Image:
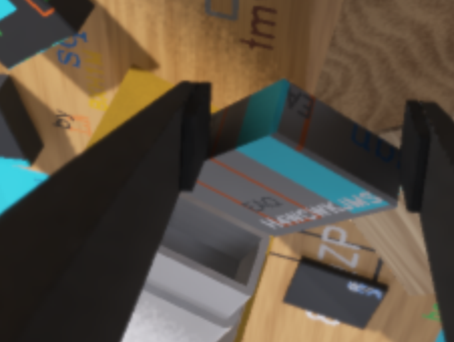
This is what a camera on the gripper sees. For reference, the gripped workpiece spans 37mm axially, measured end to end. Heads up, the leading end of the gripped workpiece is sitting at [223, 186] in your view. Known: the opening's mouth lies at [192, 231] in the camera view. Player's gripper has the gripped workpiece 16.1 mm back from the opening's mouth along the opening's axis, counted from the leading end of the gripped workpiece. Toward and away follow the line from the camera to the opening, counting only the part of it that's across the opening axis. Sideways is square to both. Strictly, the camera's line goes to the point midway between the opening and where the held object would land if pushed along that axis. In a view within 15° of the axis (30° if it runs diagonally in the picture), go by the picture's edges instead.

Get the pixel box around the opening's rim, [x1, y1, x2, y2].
[117, 177, 262, 286]
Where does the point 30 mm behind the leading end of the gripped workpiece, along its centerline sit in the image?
[319, 152]
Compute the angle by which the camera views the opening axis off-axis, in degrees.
33°
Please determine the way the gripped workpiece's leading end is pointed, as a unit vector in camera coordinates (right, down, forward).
[-0.59, 0.27, 0.76]
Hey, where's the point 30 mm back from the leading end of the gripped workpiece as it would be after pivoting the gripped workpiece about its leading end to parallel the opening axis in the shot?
[288, 102]
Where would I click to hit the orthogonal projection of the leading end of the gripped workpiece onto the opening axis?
[220, 195]
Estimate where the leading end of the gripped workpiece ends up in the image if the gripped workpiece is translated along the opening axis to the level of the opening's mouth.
[196, 222]
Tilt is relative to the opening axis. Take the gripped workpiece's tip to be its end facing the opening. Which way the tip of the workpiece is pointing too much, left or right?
It points too much to the left.
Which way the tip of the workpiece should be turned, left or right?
It should be turned to the right.
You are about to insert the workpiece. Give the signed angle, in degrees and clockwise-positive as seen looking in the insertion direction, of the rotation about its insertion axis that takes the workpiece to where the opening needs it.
+8°
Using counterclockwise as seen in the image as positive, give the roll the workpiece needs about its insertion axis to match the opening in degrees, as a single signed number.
-8
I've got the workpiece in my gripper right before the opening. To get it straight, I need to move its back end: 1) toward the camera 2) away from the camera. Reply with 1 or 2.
2
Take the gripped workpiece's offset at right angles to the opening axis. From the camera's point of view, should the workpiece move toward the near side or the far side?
Toward the near side.
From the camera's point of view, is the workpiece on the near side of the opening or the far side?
The far side.
